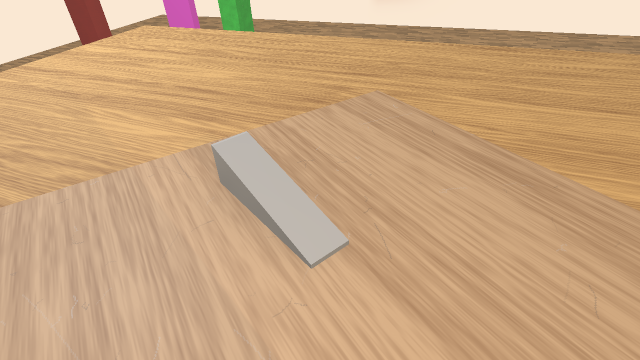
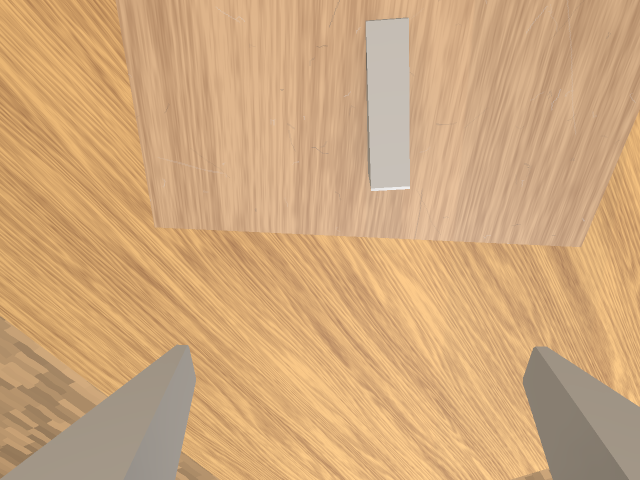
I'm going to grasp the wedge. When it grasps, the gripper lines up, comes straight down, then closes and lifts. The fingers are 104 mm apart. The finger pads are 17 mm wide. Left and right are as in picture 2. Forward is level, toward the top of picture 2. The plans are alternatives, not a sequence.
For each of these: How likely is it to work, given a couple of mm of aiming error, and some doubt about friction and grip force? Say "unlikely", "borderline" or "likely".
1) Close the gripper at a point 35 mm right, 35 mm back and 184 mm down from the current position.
likely
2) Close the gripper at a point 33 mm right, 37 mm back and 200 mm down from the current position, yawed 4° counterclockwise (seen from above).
likely
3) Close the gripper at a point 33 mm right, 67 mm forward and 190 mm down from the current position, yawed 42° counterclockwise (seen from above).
unlikely
